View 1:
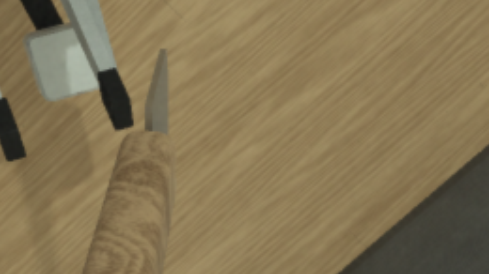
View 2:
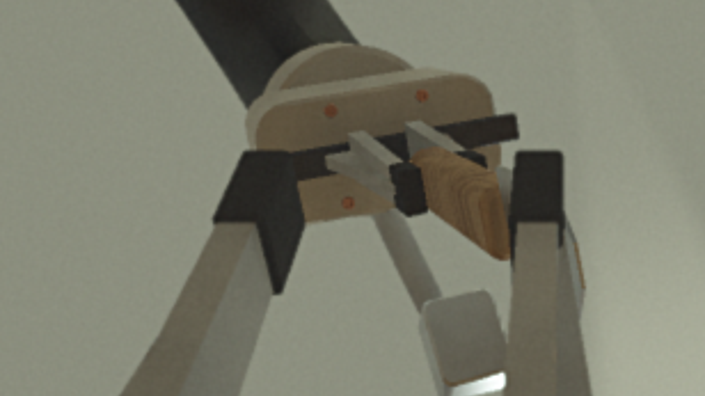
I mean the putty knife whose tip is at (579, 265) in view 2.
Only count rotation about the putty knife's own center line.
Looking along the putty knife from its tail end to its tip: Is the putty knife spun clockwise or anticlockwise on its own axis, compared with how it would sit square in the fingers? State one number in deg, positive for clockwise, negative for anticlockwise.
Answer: +3
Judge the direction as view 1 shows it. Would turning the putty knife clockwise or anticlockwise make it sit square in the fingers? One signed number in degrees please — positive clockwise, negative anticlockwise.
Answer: -3
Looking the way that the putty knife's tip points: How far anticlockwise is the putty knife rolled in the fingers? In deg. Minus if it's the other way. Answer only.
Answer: -3
